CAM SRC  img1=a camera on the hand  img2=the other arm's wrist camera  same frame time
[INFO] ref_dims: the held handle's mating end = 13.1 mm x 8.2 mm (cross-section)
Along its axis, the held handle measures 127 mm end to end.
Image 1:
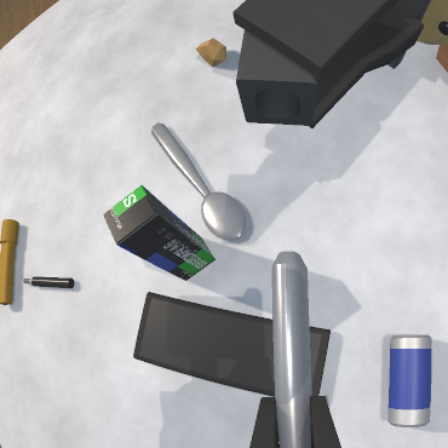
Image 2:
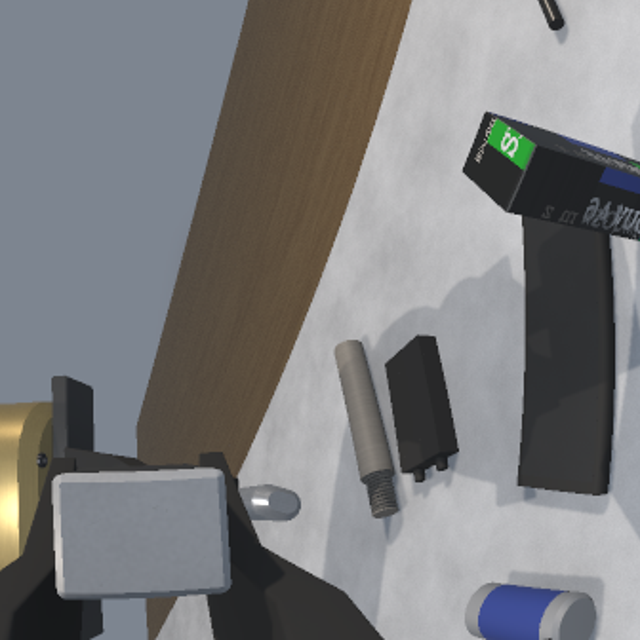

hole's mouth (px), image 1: [277, 104]
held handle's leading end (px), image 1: [289, 254]
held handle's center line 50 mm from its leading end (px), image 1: [295, 430]
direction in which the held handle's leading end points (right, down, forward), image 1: [-0.04, -0.96, 0.28]
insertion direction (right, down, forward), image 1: [0.05, -0.99, 0.15]
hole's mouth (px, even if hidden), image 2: [139, 506]
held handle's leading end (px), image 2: [282, 502]
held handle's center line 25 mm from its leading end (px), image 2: [250, 504]
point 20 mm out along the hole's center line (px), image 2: [139, 498]
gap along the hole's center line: 29 mm
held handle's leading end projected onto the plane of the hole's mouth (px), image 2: [316, 511]
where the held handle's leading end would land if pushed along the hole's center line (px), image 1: [295, 157]

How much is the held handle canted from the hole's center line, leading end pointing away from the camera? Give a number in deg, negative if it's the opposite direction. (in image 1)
8.4

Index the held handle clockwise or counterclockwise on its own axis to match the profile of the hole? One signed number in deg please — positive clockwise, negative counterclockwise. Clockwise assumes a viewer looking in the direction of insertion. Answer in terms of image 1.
22.3

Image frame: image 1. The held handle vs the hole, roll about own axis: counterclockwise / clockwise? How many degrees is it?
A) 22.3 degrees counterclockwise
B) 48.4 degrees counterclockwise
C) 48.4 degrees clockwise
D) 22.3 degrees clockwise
A

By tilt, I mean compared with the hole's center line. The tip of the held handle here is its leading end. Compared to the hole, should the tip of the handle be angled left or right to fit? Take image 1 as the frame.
Right.

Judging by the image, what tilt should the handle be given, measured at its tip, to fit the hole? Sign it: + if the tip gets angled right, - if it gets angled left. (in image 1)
4.2°

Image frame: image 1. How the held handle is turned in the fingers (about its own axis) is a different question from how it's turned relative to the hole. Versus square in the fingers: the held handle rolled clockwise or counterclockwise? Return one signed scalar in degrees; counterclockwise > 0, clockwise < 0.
22.3

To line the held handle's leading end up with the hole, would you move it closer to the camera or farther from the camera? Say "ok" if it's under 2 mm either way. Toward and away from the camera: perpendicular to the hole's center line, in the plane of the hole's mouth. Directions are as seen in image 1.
closer

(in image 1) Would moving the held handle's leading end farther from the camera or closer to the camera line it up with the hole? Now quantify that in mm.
closer, 34 mm

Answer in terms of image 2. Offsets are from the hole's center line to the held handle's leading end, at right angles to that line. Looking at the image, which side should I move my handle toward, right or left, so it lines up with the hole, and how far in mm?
Left, 34 mm

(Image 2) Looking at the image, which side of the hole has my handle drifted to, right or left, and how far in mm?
Right, 34 mm
